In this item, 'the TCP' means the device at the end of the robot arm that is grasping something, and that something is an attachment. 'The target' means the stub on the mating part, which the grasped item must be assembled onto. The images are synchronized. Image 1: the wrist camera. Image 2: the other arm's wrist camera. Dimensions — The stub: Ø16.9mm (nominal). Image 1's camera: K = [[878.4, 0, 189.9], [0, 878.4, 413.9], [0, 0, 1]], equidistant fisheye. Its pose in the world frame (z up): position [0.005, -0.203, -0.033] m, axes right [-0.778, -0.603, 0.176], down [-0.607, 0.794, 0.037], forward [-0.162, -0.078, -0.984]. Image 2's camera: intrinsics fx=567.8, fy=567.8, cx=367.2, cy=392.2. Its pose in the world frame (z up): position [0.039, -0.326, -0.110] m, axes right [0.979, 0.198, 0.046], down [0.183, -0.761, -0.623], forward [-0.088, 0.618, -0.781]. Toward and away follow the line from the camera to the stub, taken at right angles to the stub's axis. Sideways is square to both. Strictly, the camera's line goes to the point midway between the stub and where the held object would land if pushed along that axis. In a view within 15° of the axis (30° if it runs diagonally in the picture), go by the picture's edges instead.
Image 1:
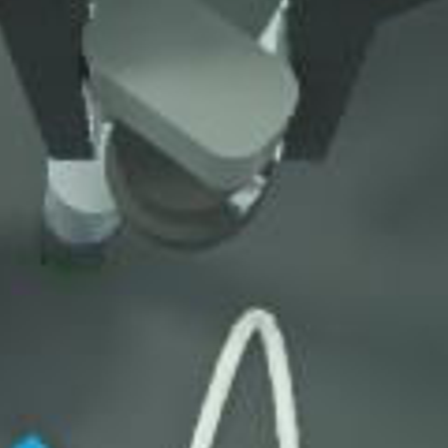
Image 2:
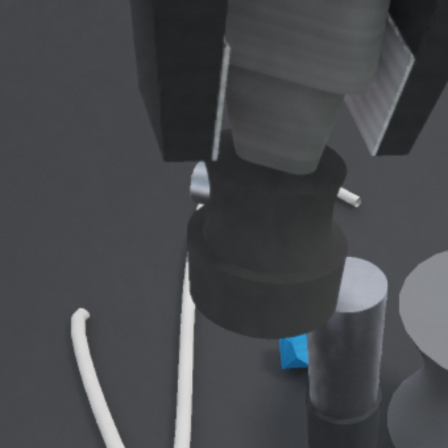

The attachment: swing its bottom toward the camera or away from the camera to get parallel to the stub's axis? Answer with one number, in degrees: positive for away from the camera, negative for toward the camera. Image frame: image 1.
-5

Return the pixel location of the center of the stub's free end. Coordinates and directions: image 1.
(95, 166)

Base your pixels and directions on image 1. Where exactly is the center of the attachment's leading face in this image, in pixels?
(188, 174)

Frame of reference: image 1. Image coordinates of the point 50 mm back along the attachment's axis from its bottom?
(189, 83)

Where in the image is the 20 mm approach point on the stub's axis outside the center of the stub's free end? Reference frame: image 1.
(104, 136)

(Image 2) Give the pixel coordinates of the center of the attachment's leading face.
(265, 290)

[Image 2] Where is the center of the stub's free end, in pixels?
(345, 283)

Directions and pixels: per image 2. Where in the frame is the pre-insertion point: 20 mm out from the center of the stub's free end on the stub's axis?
(347, 194)

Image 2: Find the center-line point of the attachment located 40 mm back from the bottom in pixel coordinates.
(284, 62)

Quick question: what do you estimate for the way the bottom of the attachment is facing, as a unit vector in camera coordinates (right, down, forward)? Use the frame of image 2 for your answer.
[-0.20, 0.67, 0.71]

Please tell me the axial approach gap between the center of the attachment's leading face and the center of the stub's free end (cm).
0.2 cm

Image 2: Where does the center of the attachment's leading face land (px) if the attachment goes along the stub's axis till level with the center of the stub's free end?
(266, 300)

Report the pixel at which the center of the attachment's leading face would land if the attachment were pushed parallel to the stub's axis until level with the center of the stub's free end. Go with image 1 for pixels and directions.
(185, 177)
